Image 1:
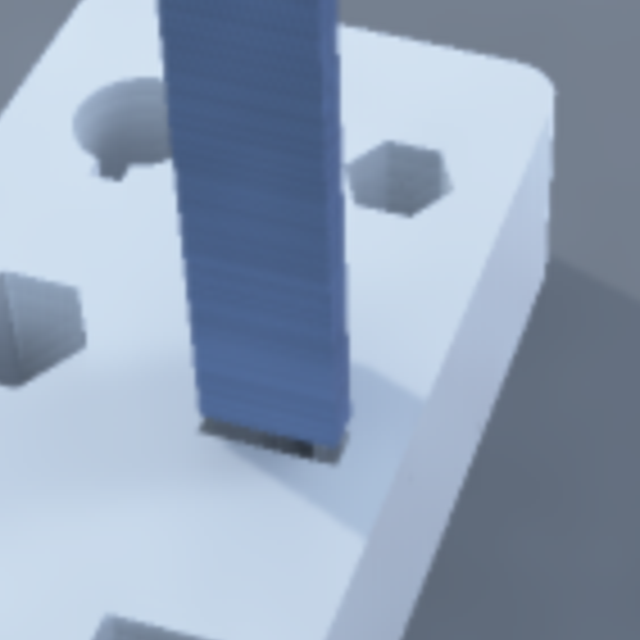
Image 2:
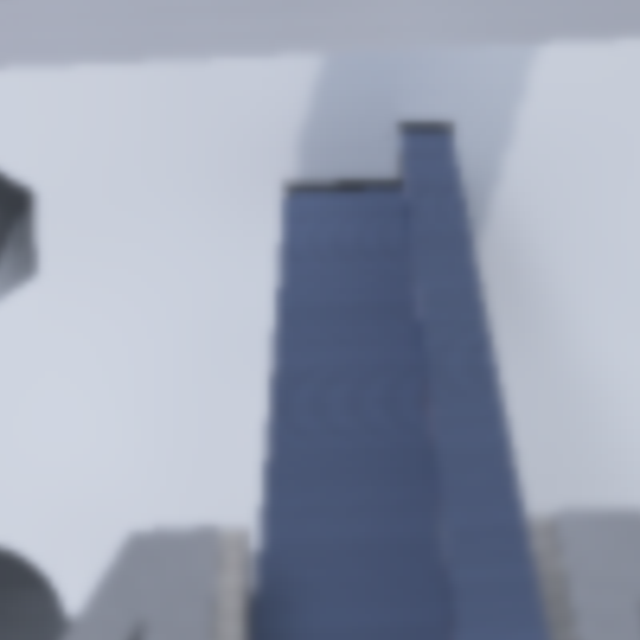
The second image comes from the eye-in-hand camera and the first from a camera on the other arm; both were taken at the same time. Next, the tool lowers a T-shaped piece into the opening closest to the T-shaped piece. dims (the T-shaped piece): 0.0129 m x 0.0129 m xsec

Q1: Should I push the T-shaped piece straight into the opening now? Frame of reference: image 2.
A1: Yes. It's lined up and straight, so guide it straight in.
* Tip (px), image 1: [292, 380]
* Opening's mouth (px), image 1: [292, 395]
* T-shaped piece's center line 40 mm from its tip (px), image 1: [272, 37]
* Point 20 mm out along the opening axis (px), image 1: [283, 239]
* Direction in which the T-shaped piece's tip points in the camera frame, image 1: [-0.05, 0.73, 0.69]
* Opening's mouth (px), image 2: [371, 218]
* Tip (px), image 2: [371, 227]
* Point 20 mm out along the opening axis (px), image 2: [377, 328]
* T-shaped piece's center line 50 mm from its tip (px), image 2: [391, 600]
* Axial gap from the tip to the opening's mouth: 2.1 mm
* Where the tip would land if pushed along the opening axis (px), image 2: [370, 216]
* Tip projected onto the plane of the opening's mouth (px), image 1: [293, 395]
